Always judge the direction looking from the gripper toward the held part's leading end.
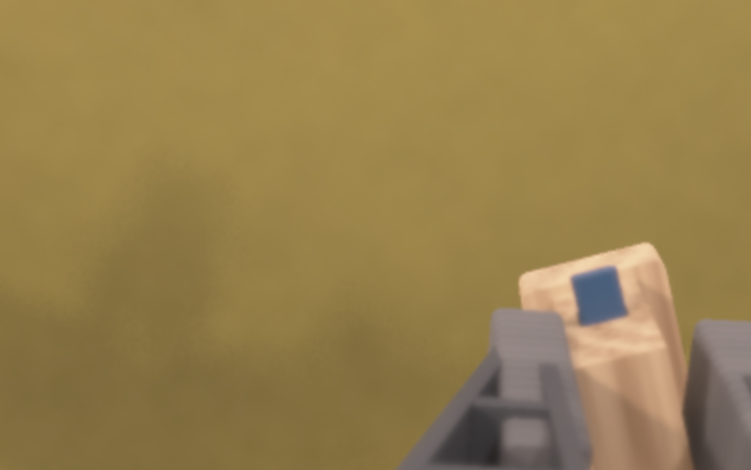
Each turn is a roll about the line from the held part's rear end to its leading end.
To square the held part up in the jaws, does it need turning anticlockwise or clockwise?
Clockwise
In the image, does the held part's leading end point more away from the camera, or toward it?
Away
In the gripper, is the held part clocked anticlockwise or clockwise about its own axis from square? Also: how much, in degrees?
18° anticlockwise
